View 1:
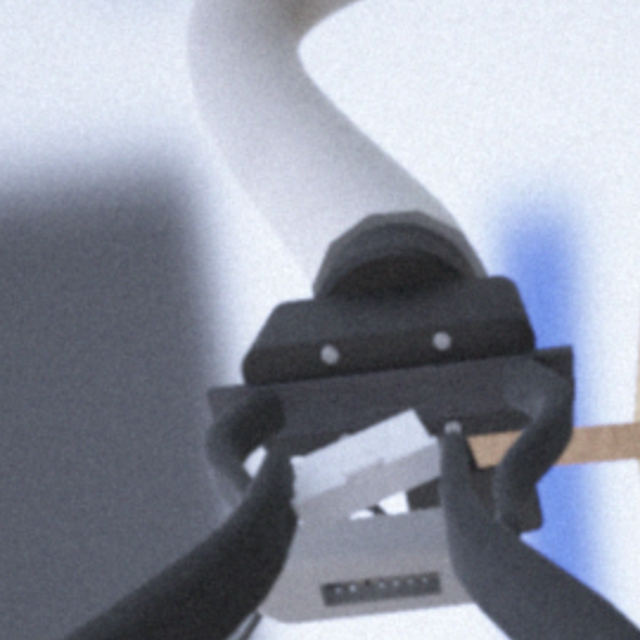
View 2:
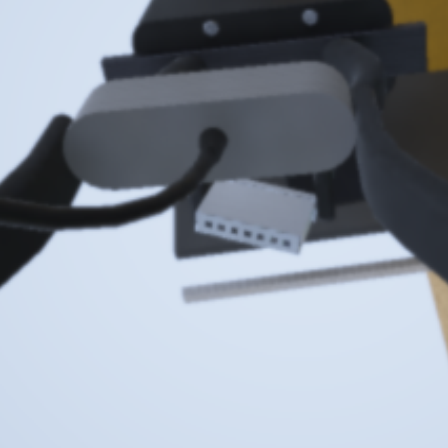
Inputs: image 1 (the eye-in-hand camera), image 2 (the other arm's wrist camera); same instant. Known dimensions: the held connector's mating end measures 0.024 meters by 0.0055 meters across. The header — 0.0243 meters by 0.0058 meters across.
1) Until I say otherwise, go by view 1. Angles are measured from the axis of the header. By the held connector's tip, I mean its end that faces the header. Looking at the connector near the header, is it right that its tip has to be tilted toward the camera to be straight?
Yes
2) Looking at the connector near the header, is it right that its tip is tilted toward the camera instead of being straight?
No
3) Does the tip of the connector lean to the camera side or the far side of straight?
It leans to the far side, by 3°.
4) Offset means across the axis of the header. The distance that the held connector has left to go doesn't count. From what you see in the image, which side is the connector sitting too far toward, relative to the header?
The left
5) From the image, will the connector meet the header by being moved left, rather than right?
No
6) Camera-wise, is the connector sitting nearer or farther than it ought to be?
nearer
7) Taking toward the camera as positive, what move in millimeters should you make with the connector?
-32 mm
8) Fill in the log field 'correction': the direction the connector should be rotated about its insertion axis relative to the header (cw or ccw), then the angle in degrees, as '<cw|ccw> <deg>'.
cw 13
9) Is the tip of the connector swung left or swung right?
It's swung left.
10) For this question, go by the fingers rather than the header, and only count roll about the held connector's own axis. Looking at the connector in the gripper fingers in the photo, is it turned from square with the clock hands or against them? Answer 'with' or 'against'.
against
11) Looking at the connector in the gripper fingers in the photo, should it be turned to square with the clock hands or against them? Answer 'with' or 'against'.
with
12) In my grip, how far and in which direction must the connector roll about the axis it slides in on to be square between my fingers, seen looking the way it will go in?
13° clockwise
